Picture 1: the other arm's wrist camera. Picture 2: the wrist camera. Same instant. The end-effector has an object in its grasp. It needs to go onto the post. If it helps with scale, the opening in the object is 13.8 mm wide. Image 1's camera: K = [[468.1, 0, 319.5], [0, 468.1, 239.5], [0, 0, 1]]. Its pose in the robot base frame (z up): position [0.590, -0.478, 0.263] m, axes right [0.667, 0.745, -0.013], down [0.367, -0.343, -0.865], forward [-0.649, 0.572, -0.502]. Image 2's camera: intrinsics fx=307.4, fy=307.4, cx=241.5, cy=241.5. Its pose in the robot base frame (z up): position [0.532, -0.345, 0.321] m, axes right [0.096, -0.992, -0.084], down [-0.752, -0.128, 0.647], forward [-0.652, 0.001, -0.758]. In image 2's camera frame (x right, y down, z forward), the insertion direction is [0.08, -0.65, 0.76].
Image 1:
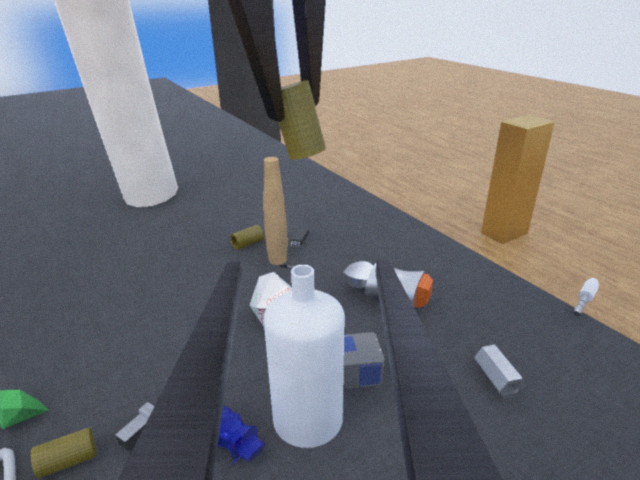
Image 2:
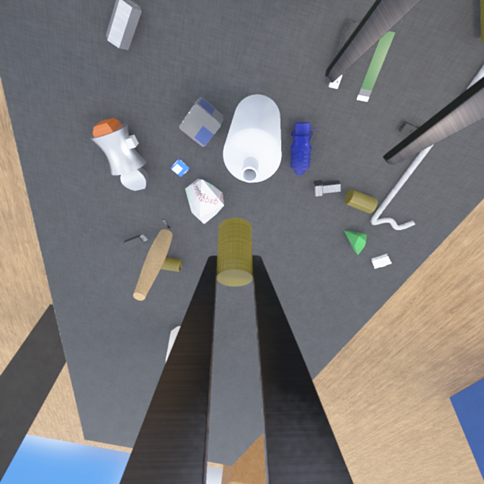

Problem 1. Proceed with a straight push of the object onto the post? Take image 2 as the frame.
No. Swing the object's back end 6.7° left and 14.4° closer to the camera, pivoting on its leading end. Move the object 3.9 mm right and 2.4 mm farther from the camera. Then push it straight on.

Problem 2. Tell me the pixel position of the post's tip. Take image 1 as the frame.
(302, 270)

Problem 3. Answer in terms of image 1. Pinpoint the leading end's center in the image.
(307, 152)

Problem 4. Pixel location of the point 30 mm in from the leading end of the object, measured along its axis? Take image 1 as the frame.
(289, 89)

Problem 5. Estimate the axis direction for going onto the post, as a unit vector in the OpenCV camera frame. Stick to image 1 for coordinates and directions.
[0.01, 0.86, 0.50]

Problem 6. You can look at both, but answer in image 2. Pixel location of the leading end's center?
(235, 227)

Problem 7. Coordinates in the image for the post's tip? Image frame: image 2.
(249, 174)

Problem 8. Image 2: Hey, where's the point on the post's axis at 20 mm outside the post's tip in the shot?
(247, 189)

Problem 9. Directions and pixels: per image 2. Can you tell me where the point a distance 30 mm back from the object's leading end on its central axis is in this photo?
(234, 275)

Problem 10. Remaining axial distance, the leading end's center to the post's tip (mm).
67.2 mm

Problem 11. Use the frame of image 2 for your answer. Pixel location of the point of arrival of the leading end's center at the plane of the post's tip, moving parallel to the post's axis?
(244, 171)

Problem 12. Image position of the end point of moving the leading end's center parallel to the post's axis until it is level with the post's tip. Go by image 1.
(310, 270)

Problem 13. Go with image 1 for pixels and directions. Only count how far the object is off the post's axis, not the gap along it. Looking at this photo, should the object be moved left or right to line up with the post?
It should be moved left.

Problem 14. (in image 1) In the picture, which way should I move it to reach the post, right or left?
left
